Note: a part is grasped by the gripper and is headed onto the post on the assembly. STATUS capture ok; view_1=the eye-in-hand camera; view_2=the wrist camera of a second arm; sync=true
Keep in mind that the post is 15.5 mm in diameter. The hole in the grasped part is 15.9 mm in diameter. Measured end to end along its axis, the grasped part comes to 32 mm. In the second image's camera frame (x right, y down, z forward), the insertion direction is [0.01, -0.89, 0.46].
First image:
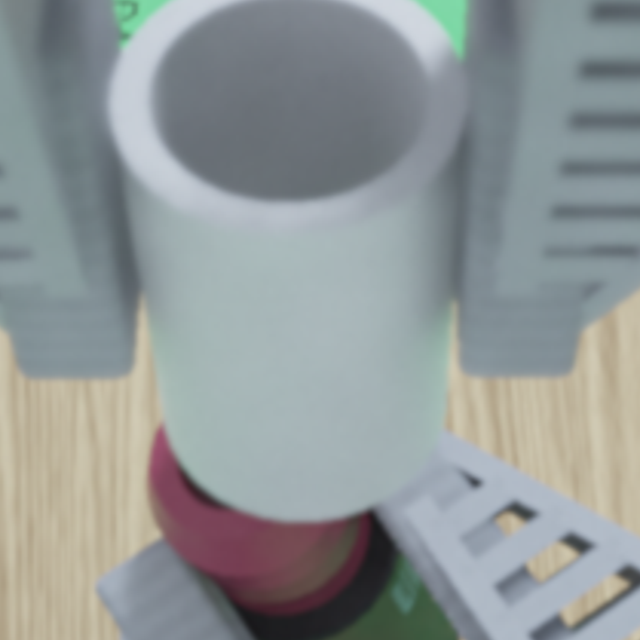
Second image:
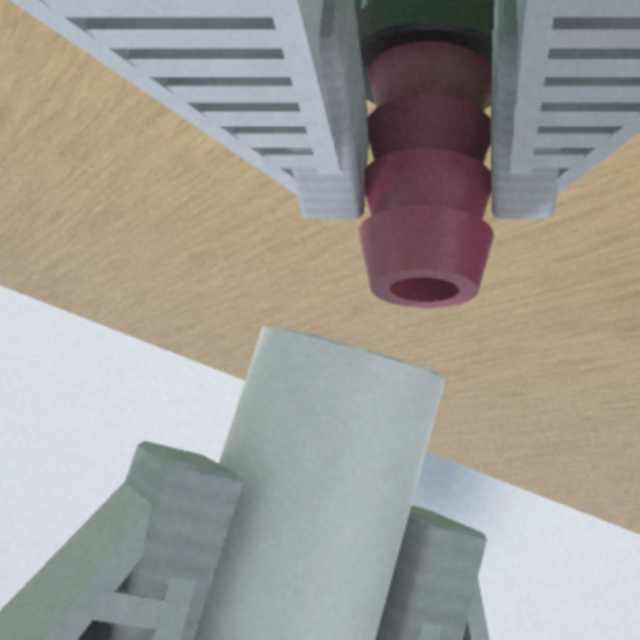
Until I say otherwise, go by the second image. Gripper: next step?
Tilt the part's tail end 13° right and 13° closer to the camera, pivoting on its leading end. Shift the part 7.2 mm right and 1.0 mm farther from the camera. Then guide it straight on.
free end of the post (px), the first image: [228, 459]
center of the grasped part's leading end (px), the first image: [304, 397]
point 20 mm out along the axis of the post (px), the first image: [174, 391]
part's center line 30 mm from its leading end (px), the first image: [290, 118]
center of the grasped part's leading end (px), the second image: [354, 351]
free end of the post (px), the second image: [424, 289]
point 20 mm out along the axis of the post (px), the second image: [418, 475]
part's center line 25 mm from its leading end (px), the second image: [281, 598]
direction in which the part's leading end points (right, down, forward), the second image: [0.26, -0.93, 0.26]
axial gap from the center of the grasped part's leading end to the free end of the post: 7.7 mm
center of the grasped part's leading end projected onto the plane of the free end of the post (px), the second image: [359, 283]
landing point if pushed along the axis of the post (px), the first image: [318, 423]
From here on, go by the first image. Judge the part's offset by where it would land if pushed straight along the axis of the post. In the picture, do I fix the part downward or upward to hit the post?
Fix it downward in the picture.
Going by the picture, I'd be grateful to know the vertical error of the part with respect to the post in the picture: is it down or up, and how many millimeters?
Up, 2.6 mm
